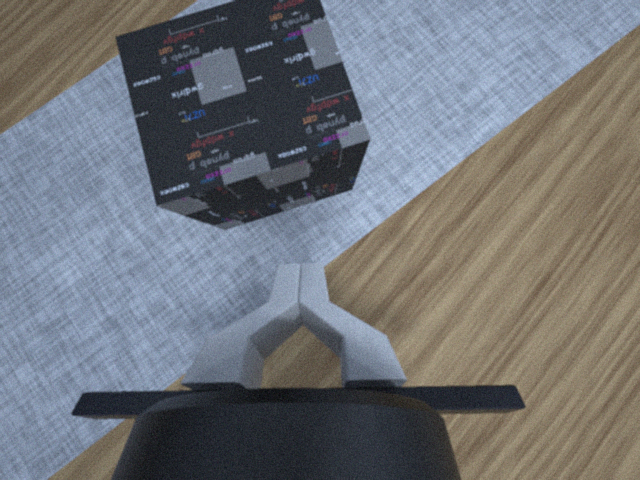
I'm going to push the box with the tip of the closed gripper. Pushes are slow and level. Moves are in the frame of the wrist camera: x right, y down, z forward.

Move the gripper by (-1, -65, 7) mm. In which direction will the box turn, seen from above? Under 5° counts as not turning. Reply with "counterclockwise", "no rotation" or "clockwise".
counterclockwise

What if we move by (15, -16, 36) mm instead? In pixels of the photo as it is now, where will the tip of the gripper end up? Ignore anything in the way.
(332, 242)

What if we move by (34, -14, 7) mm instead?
(375, 245)
